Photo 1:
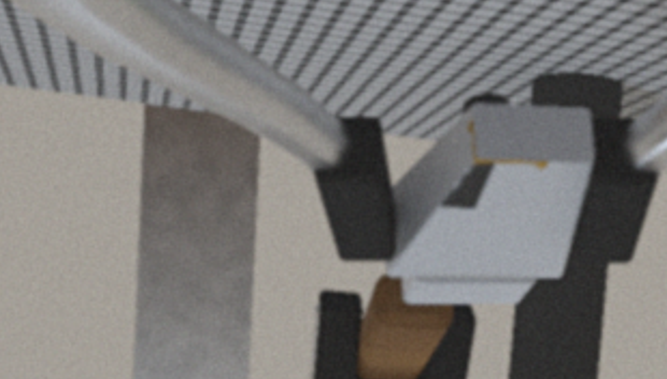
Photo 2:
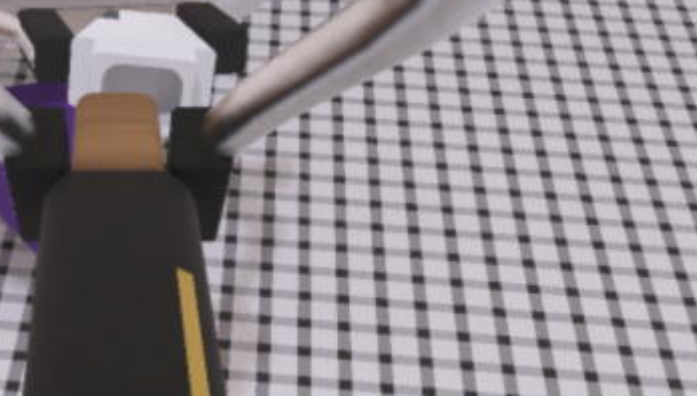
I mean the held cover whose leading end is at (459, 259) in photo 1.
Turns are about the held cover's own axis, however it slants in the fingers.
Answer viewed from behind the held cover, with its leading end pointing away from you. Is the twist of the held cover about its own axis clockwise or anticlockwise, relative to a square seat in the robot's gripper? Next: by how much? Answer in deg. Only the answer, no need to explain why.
Anticlockwise, 4°
